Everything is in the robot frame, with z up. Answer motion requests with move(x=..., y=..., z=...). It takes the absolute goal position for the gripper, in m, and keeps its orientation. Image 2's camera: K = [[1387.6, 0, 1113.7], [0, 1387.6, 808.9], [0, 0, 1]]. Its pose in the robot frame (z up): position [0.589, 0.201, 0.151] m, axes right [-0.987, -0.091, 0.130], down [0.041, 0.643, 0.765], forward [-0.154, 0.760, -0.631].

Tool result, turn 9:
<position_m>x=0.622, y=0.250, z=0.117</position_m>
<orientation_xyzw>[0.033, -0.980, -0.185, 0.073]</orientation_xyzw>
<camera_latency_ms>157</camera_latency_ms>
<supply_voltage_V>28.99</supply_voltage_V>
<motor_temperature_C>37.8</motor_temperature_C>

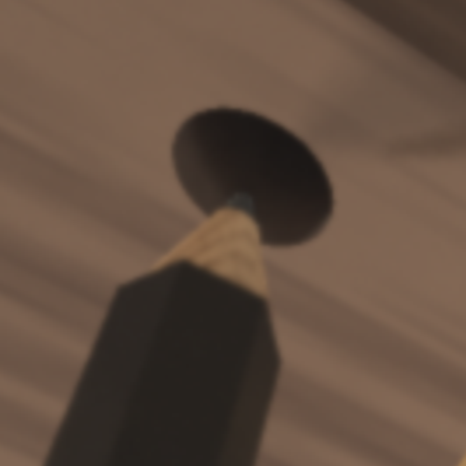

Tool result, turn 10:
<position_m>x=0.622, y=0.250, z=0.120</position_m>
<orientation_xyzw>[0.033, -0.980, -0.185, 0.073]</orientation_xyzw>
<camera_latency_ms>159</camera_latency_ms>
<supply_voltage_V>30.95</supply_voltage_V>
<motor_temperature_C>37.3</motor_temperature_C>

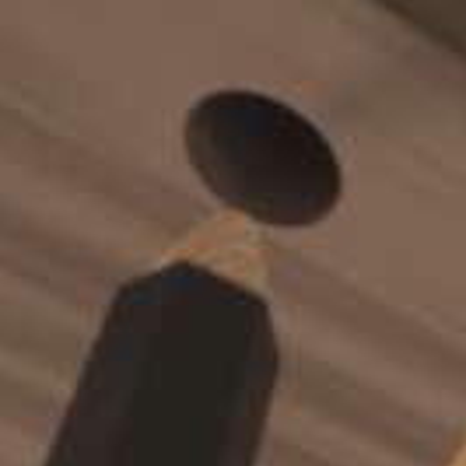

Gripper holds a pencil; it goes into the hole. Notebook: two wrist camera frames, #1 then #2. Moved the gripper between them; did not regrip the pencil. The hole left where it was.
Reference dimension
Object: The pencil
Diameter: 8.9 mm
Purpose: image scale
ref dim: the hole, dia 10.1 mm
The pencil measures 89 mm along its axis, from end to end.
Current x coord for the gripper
0.622 m
